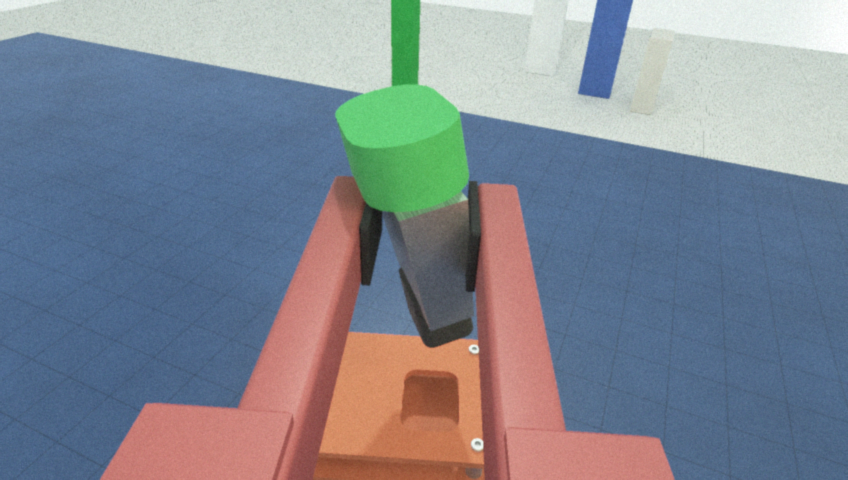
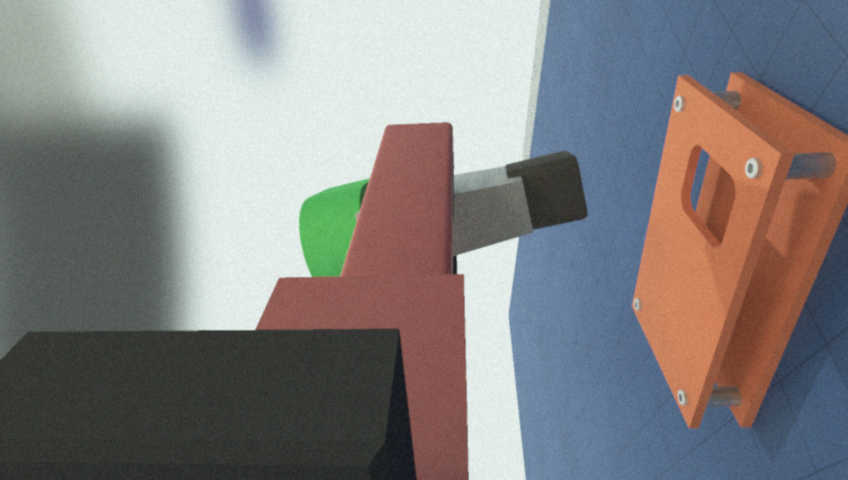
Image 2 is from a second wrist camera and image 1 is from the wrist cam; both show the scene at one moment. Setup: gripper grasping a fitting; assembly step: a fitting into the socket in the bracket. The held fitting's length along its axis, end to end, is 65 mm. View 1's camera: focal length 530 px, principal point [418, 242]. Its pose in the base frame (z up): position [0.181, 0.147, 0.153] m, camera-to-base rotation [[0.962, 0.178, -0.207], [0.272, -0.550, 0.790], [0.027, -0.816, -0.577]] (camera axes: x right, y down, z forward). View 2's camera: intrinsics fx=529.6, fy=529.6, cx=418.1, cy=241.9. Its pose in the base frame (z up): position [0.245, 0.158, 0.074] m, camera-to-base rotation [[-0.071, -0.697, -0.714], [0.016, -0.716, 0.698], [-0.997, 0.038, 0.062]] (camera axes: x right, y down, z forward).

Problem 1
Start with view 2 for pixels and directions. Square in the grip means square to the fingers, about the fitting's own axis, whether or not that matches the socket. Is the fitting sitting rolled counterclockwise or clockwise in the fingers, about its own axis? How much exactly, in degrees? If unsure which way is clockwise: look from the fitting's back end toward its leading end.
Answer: Counterclockwise, 20°
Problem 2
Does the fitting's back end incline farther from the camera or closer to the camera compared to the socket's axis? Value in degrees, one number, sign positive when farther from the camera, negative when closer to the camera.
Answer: 7
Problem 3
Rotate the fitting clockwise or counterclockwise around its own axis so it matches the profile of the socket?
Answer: Clockwise
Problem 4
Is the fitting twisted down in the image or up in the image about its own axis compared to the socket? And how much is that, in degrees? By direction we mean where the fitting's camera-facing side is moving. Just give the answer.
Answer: Up, 20°
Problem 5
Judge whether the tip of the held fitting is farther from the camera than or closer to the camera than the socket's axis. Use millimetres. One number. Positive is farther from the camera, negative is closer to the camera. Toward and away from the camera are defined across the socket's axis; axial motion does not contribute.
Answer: 4.8
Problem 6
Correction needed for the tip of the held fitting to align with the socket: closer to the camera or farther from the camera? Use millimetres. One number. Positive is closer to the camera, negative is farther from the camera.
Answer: 4.8
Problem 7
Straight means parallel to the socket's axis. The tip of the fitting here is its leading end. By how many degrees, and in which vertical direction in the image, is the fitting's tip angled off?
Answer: 10° up
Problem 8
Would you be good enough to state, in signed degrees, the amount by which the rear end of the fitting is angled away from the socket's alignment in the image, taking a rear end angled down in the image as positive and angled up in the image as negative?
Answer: +10°
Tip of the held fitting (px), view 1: [440, 320]
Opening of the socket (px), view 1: [430, 399]
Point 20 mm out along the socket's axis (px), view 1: [433, 355]
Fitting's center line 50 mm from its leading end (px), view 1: [406, 171]
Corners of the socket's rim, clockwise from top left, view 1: [405, 368], [458, 372], [458, 433], [399, 429]
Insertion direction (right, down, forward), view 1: [-0.03, 0.82, 0.58]
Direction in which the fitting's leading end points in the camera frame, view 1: [0.19, 0.82, 0.54]
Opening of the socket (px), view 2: [705, 195]
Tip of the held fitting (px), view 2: [576, 182]
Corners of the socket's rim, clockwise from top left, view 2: [693, 139], [739, 183], [718, 255], [678, 203]
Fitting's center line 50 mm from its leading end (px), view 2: [384, 226]
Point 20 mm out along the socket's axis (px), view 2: [618, 198]
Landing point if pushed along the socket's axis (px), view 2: [695, 177]
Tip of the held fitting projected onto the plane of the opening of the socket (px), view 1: [436, 383]
